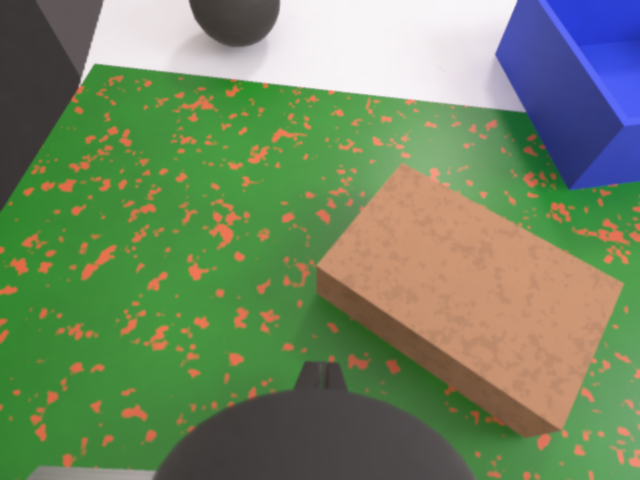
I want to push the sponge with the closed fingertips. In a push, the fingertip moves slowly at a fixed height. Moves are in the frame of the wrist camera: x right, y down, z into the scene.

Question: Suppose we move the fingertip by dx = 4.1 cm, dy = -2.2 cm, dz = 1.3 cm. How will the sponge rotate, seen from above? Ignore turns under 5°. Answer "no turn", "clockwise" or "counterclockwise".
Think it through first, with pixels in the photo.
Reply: The push goes from (321, 369) to (419, 308).
In the photo, it goes mostly right.
The center of mass is at (458, 288).
The push's line passes through the center of mass.
Pushing right, through the center of mass, slides it with almost no turn.
Answer: no turn

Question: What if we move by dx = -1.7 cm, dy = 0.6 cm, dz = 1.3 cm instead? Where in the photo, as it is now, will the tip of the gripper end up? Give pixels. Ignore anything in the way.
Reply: (279, 375)

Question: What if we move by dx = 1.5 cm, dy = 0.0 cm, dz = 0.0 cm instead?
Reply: (359, 369)

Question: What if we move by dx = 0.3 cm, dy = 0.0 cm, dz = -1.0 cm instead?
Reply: (329, 378)
